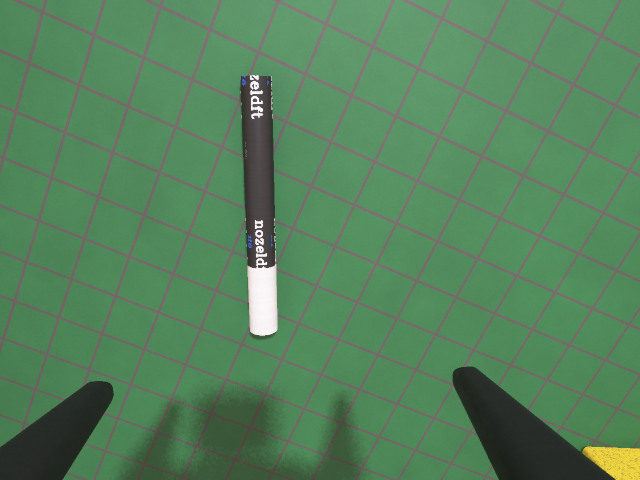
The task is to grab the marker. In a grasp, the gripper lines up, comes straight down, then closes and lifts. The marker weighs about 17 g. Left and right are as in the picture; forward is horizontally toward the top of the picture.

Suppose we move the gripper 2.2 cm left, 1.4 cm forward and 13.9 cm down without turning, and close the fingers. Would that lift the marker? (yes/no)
no

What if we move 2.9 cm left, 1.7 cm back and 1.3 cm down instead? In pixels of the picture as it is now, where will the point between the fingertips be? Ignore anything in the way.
(190, 411)

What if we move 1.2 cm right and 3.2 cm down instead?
(325, 328)

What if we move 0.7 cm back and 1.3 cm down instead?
(286, 379)

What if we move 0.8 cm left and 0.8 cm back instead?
(254, 409)

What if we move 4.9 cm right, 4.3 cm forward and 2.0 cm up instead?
(515, 247)

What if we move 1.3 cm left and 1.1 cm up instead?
(228, 410)

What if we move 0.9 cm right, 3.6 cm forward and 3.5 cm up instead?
(321, 312)

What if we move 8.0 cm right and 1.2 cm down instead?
(559, 358)
